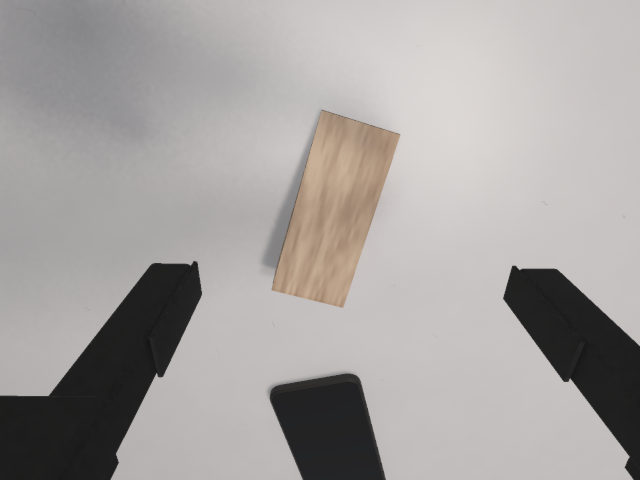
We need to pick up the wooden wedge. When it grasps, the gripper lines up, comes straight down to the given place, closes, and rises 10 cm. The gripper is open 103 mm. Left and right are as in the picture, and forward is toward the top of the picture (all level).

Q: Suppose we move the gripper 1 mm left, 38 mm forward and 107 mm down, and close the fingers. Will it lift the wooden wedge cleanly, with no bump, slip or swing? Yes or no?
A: No

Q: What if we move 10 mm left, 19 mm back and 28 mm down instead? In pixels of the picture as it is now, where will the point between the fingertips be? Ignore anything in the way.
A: [324, 281]

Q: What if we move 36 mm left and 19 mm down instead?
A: [254, 252]

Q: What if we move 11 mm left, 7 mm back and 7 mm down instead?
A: [322, 284]

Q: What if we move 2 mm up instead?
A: [354, 284]

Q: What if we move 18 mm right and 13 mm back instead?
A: [402, 311]

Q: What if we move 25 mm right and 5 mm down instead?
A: [424, 271]

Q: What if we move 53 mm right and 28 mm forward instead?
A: [532, 202]
